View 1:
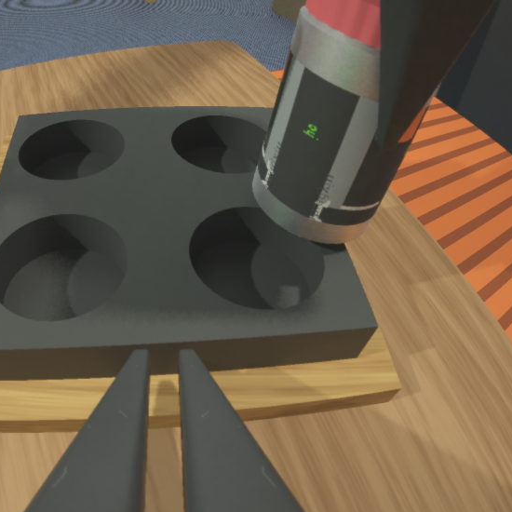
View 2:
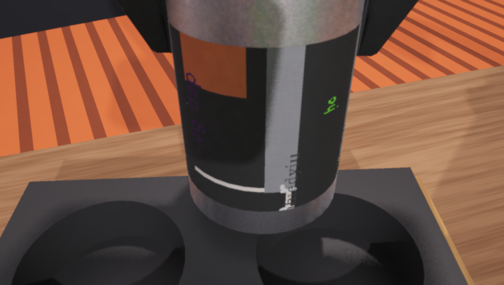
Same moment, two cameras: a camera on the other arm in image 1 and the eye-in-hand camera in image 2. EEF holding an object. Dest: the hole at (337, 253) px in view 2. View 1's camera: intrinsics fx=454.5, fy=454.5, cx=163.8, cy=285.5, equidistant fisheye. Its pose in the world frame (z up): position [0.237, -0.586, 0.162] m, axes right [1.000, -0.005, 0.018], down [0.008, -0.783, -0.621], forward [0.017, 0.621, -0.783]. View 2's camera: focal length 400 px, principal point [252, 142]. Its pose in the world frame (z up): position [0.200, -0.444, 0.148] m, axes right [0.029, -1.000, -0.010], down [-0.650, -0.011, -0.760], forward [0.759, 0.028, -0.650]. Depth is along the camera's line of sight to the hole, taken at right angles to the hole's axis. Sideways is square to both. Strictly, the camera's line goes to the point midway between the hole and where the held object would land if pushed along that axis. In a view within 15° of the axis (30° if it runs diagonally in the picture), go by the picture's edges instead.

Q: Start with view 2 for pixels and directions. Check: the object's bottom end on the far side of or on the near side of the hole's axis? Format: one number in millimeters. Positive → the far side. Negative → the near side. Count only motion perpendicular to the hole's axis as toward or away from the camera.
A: 22
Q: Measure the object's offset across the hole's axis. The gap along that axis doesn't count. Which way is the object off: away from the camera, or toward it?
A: away
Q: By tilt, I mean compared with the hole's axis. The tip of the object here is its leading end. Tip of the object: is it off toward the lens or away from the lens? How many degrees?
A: Toward the lens, 5°
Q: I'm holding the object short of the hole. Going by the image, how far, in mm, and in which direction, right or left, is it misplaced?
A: 28 mm, left
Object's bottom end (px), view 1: [310, 201]
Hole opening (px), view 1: [258, 253]
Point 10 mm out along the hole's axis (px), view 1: [262, 234]
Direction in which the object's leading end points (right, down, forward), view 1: [-0.10, 0.62, 0.78]
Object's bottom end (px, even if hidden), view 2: [261, 182]
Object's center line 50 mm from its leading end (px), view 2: [263, 55]
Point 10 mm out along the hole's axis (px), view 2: [342, 235]
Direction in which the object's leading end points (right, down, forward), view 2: [0.00, 0.81, 0.59]
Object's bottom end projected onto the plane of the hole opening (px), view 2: [261, 193]
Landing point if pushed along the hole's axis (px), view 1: [307, 211]
